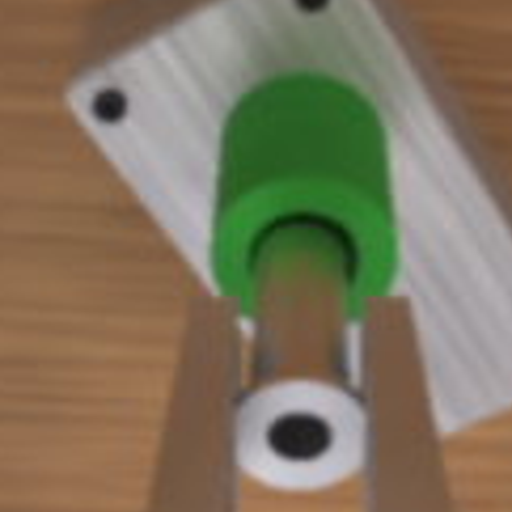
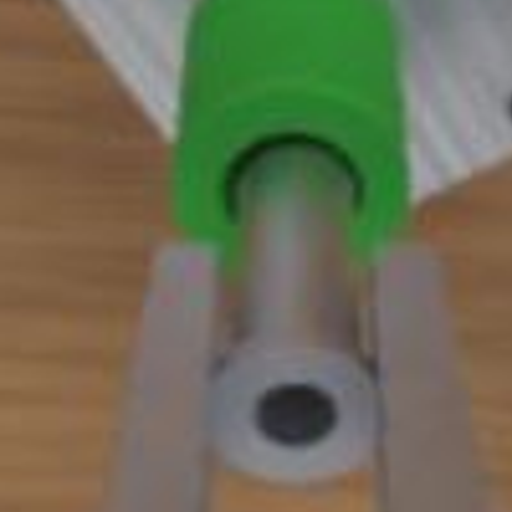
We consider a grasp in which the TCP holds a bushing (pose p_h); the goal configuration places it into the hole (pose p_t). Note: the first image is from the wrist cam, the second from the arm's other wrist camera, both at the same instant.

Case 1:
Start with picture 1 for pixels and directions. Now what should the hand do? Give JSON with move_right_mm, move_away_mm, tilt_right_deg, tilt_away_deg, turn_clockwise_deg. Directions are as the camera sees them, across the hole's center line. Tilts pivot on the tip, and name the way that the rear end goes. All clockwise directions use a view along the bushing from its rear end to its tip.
{"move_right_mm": 0.4, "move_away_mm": -0.1, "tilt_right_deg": 0, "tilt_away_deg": 0, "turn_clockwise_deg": 0}
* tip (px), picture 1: (300, 261)
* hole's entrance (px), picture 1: (303, 260)
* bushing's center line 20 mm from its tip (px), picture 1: (299, 367)
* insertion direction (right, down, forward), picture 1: [0.00, -0.61, 0.79]
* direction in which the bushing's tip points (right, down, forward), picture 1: [0.00, -0.61, 0.79]
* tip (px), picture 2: (295, 193)
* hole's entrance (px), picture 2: (291, 194)
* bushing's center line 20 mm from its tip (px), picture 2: (295, 328)
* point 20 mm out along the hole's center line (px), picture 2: (290, 328)
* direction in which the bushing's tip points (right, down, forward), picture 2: [0.00, -0.61, 0.79]
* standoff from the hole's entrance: 0.2 mm
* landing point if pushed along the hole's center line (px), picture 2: (295, 192)
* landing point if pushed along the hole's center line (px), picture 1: (300, 261)
